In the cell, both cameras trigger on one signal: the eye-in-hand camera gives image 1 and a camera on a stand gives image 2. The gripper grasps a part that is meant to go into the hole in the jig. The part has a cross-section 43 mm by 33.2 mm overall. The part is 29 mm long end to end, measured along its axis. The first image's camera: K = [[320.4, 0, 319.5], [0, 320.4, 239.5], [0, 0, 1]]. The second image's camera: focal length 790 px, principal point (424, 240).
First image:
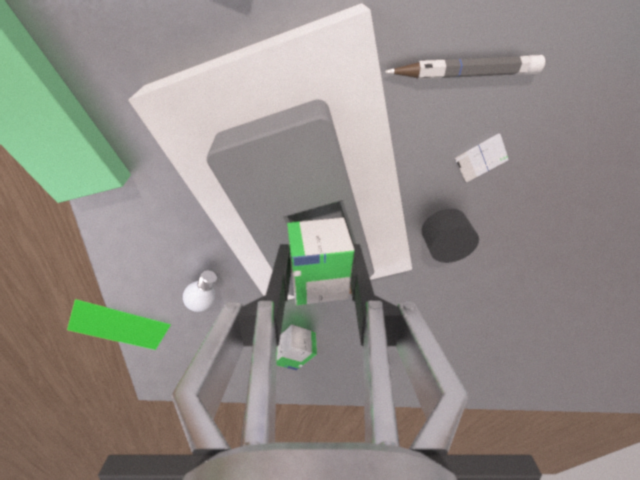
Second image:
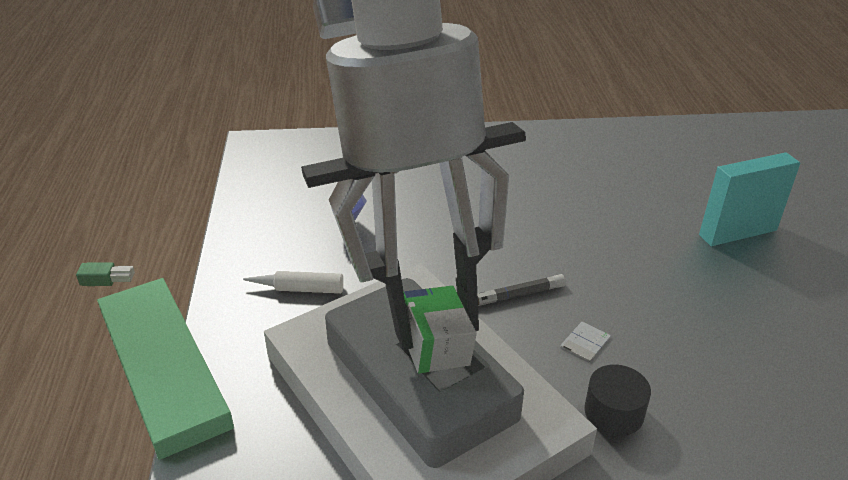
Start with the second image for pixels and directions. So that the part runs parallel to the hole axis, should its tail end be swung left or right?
Left

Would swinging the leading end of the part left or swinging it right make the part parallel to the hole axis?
Right

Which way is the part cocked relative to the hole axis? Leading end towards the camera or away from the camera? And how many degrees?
0°

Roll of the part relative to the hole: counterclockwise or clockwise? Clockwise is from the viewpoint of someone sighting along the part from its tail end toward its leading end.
Clockwise

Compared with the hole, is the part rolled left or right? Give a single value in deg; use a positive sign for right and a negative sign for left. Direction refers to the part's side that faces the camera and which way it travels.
-17

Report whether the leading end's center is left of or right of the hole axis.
Left

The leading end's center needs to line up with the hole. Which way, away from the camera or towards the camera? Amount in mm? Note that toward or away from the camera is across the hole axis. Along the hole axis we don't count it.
Away, 1 mm
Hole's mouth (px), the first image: (323, 236)
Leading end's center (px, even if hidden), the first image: (315, 245)
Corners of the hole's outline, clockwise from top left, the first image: (286, 218), (340, 203), (356, 252), (309, 264)
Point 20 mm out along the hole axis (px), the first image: (325, 257)
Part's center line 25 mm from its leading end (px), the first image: (321, 275)
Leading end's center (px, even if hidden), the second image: (433, 344)
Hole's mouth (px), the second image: (442, 354)
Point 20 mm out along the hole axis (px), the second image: (442, 331)
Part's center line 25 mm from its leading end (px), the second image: (438, 315)
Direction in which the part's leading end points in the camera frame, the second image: [-0.10, 0.79, 0.61]
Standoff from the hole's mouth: 10 mm
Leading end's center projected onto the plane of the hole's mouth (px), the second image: (433, 355)
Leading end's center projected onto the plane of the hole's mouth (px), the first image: (314, 235)

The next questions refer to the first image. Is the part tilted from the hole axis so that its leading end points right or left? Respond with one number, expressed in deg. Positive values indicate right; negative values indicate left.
-5

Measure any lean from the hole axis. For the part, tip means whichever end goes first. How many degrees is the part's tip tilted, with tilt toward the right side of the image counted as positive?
-5°
